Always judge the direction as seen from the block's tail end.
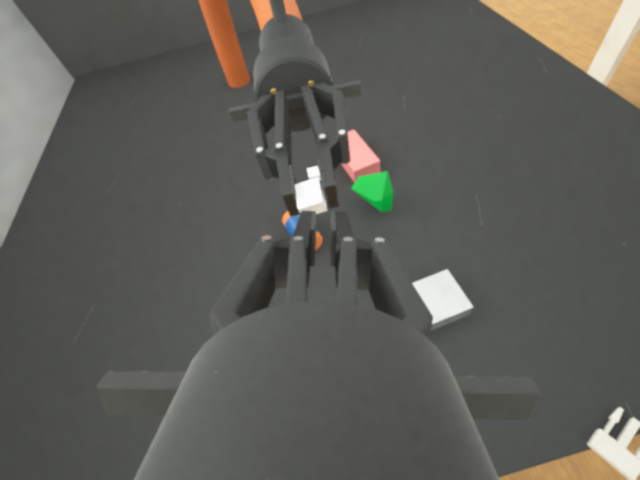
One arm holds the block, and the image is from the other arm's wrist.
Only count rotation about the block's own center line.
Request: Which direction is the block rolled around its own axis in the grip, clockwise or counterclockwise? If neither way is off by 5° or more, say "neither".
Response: Clockwise

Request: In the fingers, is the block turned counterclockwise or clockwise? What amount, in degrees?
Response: Clockwise, 9°
